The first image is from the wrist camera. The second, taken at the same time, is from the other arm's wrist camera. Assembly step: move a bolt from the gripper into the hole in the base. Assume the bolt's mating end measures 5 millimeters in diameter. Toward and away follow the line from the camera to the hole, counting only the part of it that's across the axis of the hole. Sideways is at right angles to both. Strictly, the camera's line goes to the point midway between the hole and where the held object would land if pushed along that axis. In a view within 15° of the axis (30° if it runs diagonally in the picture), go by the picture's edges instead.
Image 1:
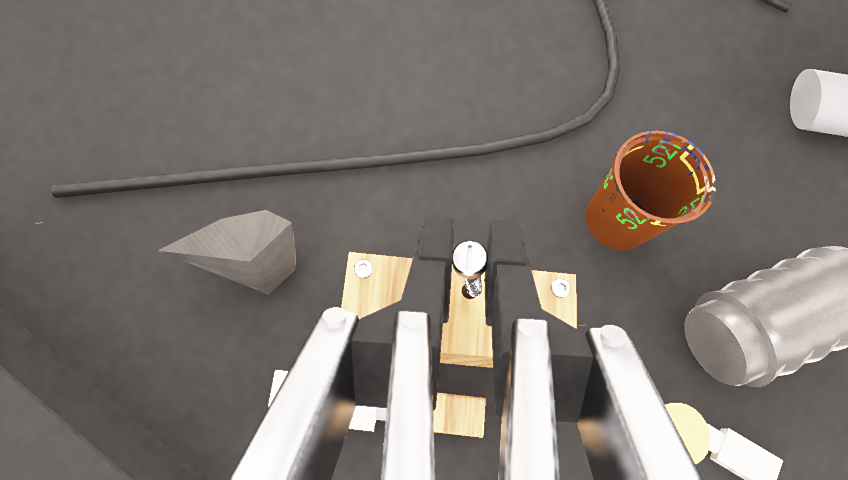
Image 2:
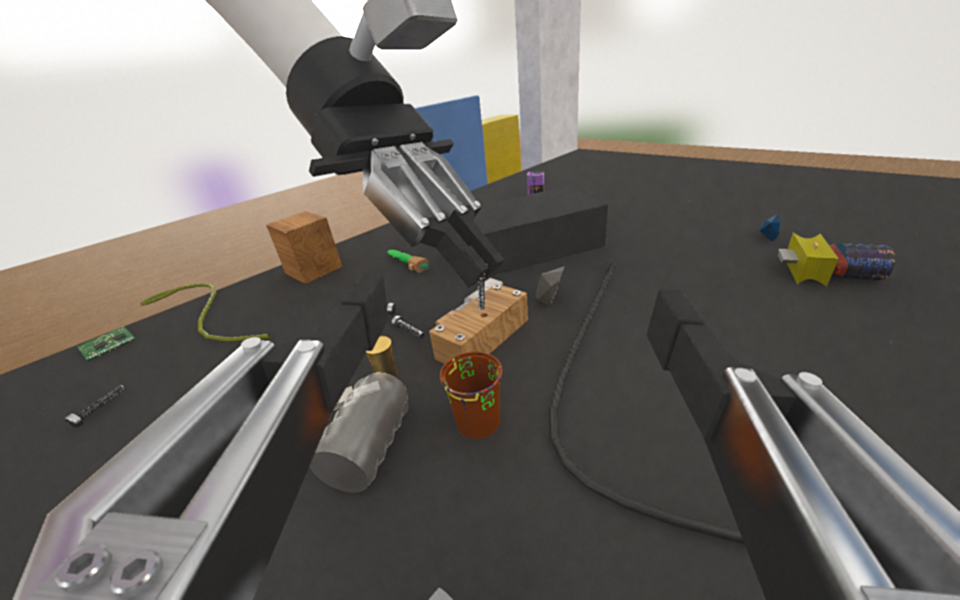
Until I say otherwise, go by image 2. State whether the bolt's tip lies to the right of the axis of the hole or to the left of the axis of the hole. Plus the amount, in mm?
Left, 1.2 mm
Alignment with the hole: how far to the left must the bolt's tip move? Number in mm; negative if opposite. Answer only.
-1.2
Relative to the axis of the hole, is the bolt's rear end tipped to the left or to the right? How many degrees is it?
Right, 6 degrees
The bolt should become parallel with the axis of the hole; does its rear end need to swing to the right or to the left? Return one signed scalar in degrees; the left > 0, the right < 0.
+6
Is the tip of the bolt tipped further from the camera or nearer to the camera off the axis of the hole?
Nearer
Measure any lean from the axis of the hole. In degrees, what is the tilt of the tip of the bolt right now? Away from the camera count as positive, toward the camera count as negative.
-9°
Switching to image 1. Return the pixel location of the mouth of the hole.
(469, 290)
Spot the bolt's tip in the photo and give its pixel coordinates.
(474, 289)
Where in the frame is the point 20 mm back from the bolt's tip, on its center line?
(471, 272)
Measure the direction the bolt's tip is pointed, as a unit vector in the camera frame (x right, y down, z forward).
[0.13, 0.32, 0.94]
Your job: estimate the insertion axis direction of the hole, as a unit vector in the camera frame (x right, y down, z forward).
[-0.06, 0.33, 0.94]
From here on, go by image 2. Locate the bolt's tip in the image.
(481, 308)
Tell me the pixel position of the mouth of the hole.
(484, 315)
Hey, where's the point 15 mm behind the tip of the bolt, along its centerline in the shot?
(481, 288)
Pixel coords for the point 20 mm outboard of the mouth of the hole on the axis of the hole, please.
(481, 291)
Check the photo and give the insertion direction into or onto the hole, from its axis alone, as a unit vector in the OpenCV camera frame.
[0.10, 0.85, 0.52]
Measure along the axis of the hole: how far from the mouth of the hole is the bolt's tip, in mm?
6.2 mm
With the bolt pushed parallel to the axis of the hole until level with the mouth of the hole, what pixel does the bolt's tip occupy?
(482, 315)
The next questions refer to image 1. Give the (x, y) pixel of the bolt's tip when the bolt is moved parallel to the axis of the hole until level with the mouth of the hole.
(471, 294)
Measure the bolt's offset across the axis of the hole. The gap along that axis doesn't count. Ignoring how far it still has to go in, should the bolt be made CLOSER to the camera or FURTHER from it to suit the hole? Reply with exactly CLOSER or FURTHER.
FURTHER
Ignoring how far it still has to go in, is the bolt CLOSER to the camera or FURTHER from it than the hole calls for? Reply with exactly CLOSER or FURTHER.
CLOSER
